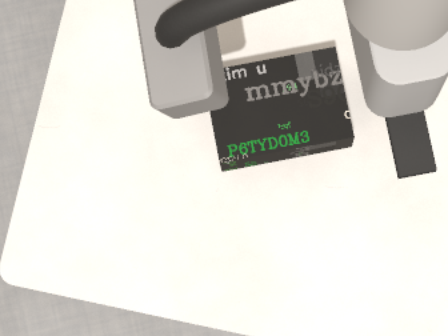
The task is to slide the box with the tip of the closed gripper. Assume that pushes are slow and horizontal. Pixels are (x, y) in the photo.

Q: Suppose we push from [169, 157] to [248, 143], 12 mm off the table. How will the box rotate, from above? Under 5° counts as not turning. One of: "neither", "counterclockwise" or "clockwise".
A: counterclockwise
